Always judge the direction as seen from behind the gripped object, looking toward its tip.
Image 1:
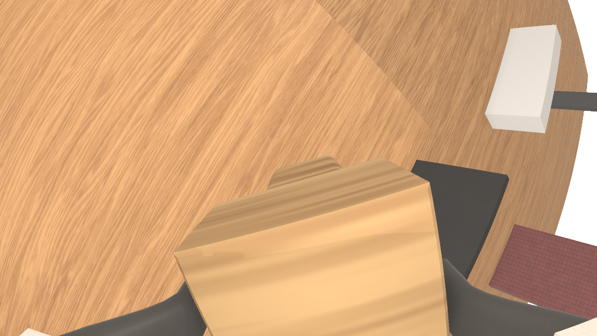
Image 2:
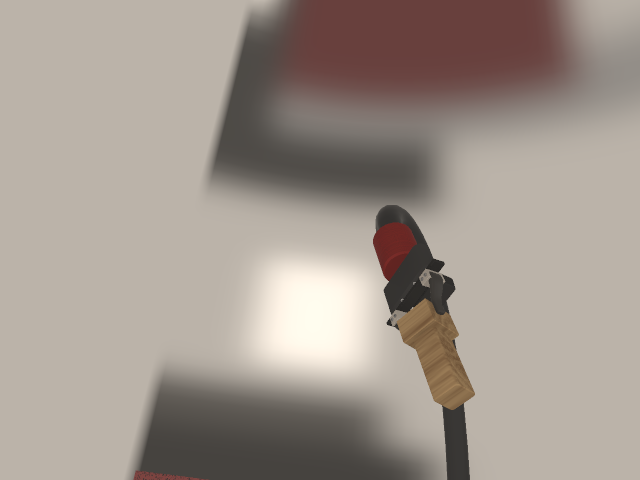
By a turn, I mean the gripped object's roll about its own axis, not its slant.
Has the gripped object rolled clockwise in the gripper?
No
